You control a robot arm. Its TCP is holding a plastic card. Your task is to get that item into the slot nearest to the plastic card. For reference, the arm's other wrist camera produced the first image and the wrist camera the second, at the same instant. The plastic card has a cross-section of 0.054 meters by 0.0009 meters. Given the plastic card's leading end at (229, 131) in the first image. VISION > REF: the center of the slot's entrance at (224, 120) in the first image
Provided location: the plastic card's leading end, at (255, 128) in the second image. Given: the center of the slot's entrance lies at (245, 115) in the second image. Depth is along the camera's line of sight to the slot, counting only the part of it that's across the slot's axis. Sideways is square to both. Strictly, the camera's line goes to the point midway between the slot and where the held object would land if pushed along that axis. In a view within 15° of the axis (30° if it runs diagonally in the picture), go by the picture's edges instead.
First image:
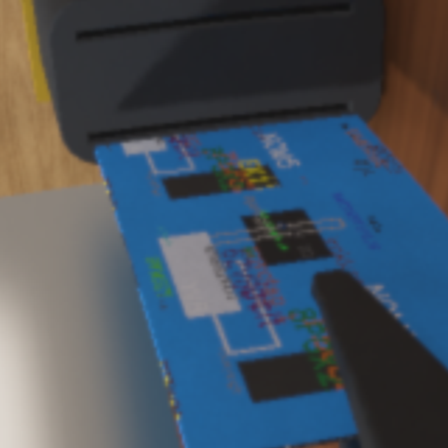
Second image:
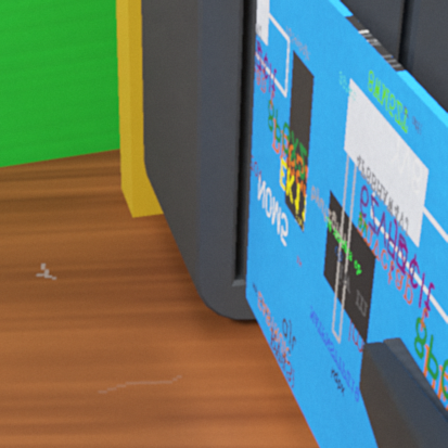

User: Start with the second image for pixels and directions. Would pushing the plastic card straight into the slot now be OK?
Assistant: Yes. It's lined up and straight, so push it straight in.
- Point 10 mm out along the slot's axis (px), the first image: (237, 141)
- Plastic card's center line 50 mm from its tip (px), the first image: (313, 268)
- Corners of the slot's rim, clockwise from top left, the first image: (95, 134), (345, 104), (345, 110), (96, 140)
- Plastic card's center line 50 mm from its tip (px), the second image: (379, 322)
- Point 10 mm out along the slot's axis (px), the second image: (264, 144)
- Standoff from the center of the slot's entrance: 5.1 mm
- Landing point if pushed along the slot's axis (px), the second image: (246, 113)
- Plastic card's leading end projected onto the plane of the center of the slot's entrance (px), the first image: (223, 120)
